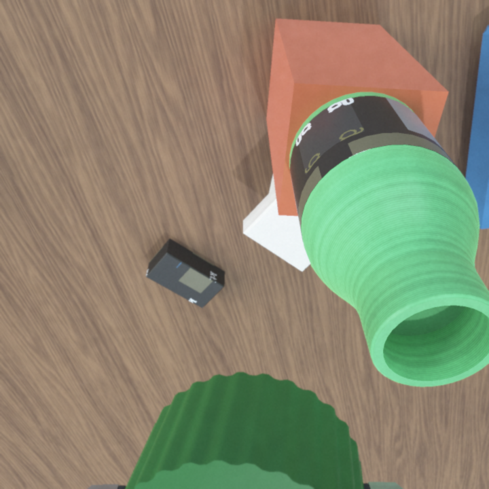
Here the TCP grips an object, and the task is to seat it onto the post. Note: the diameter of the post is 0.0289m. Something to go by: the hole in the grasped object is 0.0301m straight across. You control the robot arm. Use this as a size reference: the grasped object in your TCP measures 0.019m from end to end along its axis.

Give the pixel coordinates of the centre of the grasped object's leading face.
(252, 463)
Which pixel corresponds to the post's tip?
(438, 345)
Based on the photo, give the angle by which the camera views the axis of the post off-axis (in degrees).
51 degrees
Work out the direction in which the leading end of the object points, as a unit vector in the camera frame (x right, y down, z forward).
[0.14, -0.32, 0.94]
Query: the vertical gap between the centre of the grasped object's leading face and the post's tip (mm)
27.7 mm
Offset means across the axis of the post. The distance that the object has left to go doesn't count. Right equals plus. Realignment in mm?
38.7 mm
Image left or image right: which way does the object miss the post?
Image left
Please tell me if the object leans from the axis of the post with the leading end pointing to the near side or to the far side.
Far side
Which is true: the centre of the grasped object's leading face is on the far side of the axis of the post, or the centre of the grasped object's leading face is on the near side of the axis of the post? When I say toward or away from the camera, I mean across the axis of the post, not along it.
Near side
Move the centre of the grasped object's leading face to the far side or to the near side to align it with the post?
Far side
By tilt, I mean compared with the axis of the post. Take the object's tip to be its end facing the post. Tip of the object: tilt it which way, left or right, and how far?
3° to the left
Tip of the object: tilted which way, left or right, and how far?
3° to the right
